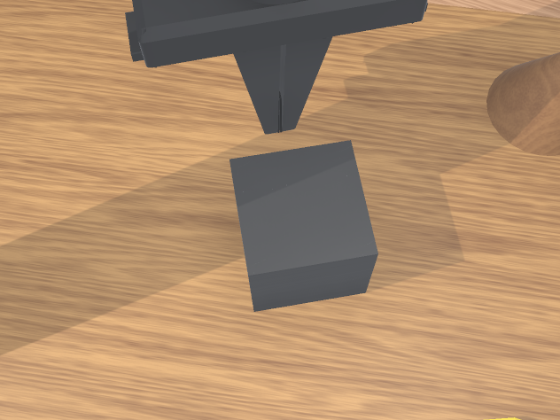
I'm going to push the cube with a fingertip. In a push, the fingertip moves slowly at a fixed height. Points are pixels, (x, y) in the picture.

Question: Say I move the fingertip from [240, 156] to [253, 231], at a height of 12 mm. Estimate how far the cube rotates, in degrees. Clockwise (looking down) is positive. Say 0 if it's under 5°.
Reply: -16
